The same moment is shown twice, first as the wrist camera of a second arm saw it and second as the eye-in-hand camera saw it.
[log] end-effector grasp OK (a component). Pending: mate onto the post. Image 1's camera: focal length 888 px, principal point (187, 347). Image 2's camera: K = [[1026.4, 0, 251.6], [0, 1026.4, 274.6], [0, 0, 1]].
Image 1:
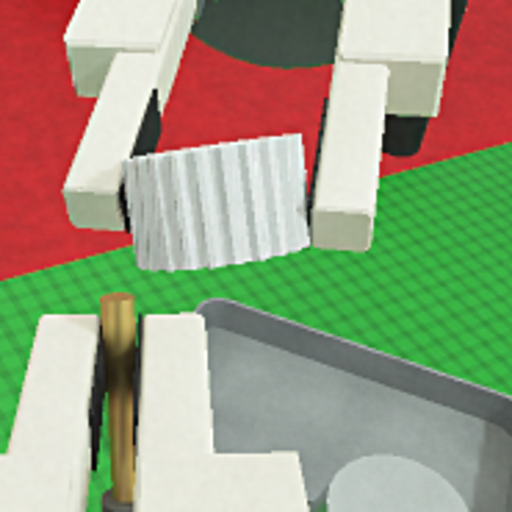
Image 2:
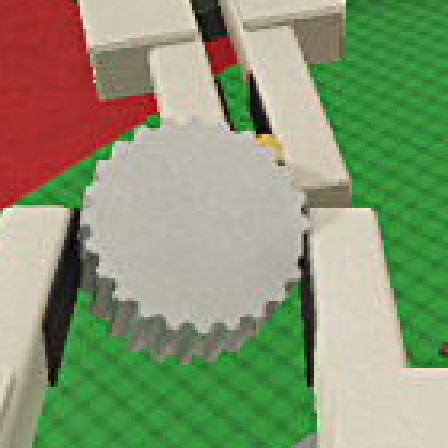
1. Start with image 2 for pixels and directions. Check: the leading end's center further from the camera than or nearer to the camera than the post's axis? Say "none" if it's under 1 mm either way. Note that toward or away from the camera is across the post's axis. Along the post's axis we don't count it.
Nearer
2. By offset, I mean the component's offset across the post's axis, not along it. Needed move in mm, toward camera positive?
-24 mm
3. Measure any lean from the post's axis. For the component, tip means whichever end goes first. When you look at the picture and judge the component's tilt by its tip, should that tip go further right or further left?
The tip should go further right.
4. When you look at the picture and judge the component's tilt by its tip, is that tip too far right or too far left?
The tip is too far left.
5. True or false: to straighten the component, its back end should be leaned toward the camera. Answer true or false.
false
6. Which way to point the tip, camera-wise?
Toward the camera.
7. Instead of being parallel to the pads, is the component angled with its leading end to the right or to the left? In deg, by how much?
Left, 11°
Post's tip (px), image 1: (117, 297)
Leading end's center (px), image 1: (224, 253)
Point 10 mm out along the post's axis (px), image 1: (113, 237)
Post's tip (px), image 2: (267, 149)
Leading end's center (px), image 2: (180, 264)
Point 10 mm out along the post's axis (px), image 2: (272, 118)
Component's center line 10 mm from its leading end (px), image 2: (189, 243)
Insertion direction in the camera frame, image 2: [-0.08, 0.38, 0.92]
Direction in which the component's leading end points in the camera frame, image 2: [-0.20, 0.31, 0.93]
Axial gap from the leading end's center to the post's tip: 3 mm
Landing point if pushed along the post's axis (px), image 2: (179, 270)
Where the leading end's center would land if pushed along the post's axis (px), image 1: (224, 266)
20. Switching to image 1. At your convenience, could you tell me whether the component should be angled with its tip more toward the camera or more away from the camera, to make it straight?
Away
